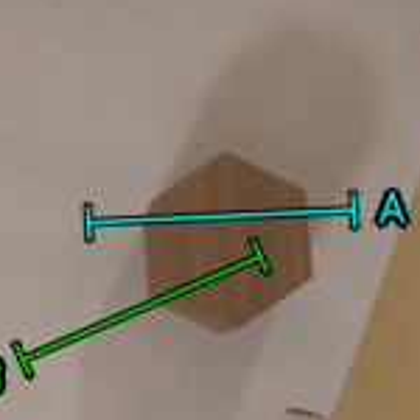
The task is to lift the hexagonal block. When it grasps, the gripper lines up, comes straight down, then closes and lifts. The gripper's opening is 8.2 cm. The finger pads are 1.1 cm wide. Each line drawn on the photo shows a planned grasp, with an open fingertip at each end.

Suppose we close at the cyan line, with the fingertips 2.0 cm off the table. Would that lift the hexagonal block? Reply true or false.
true
